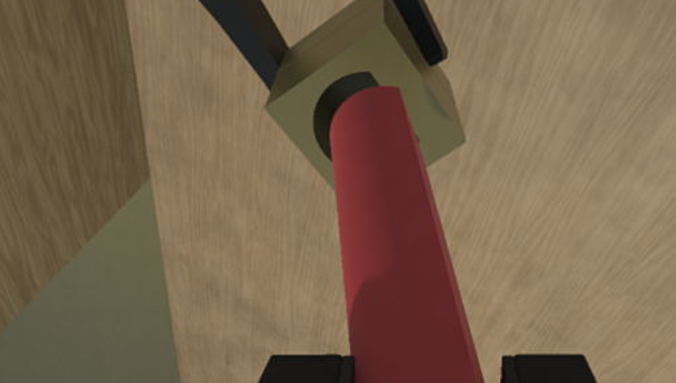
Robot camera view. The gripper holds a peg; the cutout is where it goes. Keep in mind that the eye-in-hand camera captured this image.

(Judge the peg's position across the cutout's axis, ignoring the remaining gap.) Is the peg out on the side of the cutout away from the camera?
No
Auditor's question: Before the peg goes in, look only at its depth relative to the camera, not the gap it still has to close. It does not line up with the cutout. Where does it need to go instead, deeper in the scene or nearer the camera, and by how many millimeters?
Deeper in the scene, 4 mm
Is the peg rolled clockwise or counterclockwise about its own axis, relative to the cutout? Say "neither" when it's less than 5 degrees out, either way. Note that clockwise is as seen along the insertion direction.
clockwise
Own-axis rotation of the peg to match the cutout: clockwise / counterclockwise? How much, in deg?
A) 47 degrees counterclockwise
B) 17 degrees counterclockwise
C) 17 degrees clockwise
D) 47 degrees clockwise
B
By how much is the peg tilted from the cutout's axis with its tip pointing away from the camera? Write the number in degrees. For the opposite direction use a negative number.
-8
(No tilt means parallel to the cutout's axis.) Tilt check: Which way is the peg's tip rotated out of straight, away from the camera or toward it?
The tip is rotated 8° toward the camera.
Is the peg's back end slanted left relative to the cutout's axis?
no
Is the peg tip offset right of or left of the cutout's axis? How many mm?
right, 3 mm
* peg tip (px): (383, 134)
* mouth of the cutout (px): (367, 125)
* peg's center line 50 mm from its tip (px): (425, 342)
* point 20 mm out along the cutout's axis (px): (367, 169)
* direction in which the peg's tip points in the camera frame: [-0.17, -0.65, 0.74]
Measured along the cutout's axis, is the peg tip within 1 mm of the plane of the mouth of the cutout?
no
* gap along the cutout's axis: 14 mm
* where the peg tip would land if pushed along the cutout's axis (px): (382, 106)
